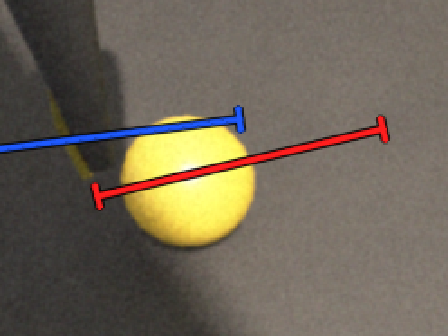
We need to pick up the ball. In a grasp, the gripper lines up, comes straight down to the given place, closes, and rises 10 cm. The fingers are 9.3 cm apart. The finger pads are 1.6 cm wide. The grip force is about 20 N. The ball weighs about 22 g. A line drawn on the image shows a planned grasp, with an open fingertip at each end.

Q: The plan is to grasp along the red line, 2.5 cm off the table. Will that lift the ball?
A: Yes.
